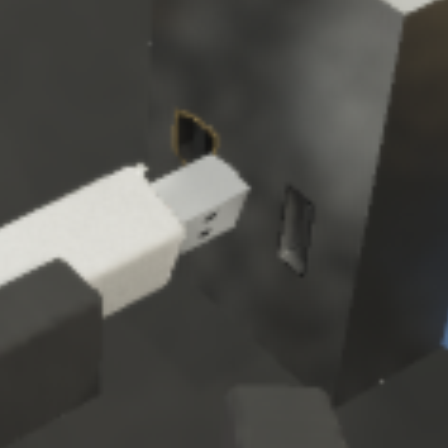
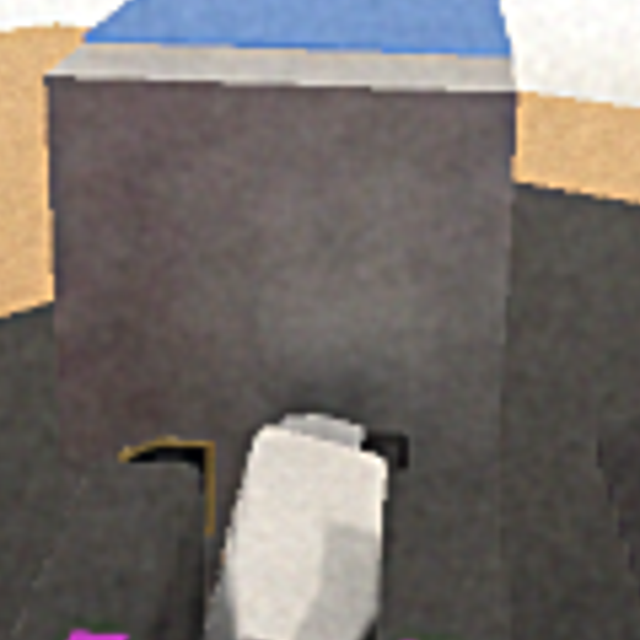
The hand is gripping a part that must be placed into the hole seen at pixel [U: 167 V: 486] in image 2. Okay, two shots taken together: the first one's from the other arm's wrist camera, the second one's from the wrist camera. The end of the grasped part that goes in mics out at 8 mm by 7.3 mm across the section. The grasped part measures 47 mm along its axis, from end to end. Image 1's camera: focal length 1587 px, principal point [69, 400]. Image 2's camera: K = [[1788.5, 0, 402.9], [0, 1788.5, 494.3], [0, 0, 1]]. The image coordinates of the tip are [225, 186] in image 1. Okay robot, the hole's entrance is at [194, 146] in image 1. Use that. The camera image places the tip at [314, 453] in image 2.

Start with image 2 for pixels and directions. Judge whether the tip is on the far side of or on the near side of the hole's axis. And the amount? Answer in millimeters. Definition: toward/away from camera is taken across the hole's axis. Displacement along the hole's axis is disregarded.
10.3 mm to the near side
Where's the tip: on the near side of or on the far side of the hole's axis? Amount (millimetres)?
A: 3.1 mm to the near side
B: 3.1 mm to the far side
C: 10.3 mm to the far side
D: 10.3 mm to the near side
D
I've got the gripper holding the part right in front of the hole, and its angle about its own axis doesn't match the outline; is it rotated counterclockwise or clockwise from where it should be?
It's rotated 14° clockwise from where it should be.
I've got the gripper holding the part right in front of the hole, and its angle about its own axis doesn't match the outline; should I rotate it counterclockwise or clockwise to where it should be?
Rotate it 14° counterclockwise.
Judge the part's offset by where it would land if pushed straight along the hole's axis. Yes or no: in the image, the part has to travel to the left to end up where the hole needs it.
Yes
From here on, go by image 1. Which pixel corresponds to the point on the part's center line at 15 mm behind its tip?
[131, 234]
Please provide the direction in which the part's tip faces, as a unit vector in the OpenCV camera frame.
[0.81, -0.44, 0.38]
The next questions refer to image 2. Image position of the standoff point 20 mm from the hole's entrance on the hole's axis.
[136, 571]
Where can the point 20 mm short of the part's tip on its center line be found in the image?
[301, 540]
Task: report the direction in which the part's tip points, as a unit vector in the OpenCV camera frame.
[0.01, -0.39, 0.92]
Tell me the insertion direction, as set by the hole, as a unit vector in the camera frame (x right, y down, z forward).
[0.02, -0.38, 0.92]
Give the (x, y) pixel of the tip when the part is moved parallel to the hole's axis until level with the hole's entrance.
[318, 427]
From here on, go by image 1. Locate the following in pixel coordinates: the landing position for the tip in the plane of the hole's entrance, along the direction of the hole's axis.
[269, 165]
